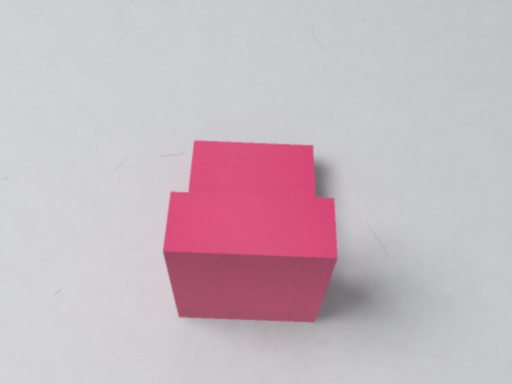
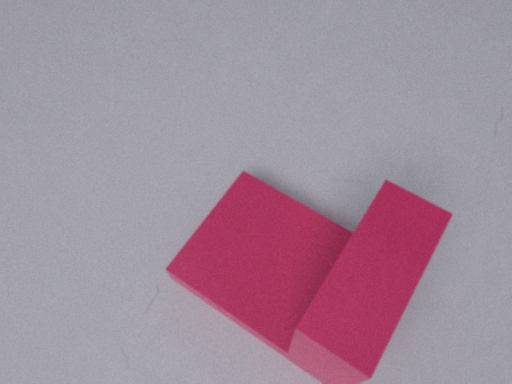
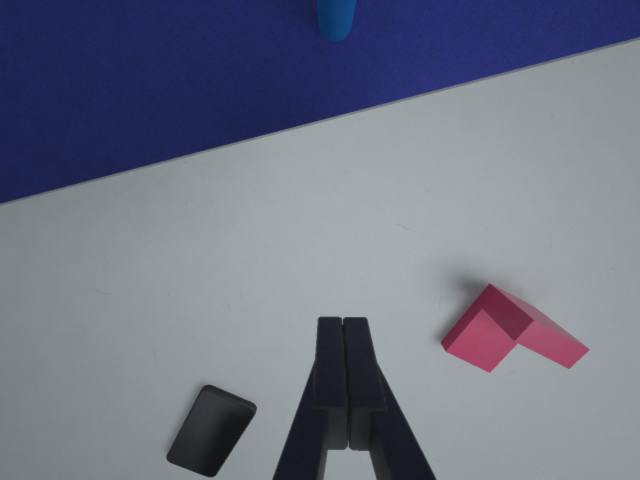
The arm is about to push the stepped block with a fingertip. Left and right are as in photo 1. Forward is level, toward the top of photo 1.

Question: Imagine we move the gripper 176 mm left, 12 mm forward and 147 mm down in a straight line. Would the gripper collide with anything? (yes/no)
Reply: yes
